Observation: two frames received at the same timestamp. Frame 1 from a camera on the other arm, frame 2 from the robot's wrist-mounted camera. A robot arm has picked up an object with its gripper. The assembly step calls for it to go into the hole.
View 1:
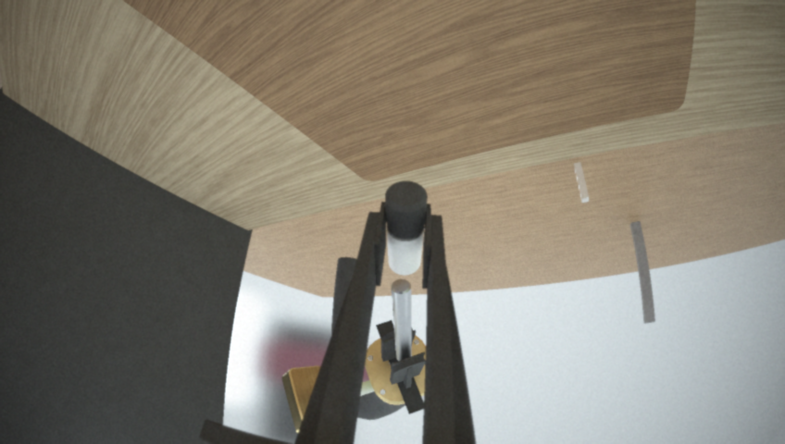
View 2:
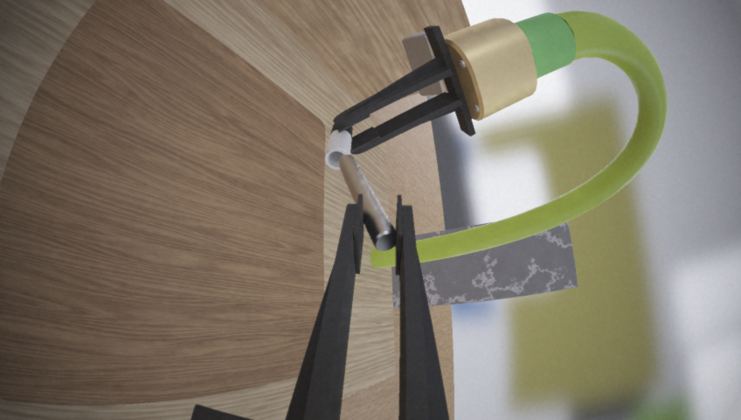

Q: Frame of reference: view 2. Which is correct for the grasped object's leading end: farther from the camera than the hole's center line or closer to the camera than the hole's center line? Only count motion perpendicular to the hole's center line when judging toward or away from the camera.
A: closer

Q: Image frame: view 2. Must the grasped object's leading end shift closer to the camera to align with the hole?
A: no

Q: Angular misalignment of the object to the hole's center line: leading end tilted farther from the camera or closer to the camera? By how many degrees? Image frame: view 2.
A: farther, 6.9°

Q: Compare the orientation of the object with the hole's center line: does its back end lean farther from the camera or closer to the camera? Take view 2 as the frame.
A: closer

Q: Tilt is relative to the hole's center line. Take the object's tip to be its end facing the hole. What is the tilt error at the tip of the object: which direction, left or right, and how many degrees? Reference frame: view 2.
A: Left, 14.8°

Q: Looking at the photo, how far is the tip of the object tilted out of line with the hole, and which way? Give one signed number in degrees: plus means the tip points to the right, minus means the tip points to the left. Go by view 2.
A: -14.8°
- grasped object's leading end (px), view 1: (400, 285)
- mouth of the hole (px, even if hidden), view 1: (404, 261)
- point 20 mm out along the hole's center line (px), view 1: (403, 279)
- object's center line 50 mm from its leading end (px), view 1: (403, 338)
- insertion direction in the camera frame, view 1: [-0.02, -0.60, -0.80]
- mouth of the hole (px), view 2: (336, 159)
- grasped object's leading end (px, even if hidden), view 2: (346, 161)
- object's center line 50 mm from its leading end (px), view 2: (369, 208)
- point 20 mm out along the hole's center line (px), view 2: (333, 176)
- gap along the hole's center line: 10.8 mm
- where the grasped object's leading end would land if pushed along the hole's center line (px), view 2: (347, 153)
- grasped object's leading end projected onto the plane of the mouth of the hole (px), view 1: (401, 275)
